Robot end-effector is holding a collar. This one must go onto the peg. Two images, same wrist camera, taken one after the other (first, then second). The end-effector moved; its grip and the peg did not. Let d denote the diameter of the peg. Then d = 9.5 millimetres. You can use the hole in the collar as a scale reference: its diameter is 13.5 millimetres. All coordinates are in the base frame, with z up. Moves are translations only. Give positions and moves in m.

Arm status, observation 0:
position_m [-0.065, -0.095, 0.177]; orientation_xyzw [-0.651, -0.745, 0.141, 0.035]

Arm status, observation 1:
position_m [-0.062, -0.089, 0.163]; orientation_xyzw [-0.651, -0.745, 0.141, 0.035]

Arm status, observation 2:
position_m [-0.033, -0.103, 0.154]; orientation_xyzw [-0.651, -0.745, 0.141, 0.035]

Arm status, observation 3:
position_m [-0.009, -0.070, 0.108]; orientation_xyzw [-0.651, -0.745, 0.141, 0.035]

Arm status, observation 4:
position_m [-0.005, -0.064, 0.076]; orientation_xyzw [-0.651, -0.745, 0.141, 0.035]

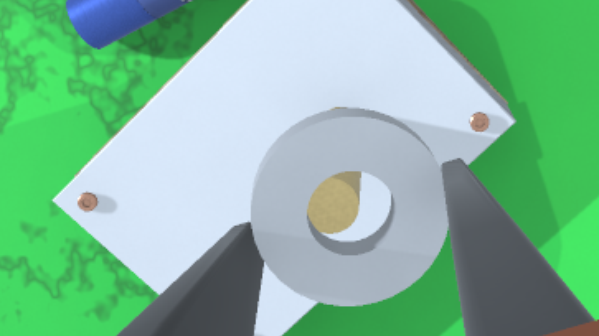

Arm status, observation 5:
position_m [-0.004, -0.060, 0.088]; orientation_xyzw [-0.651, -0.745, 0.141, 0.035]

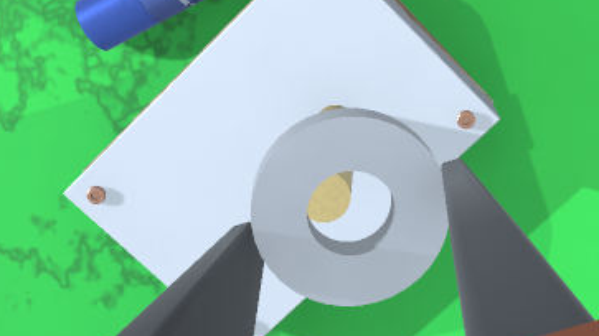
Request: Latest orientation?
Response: [-0.651, -0.745, 0.141, 0.035]
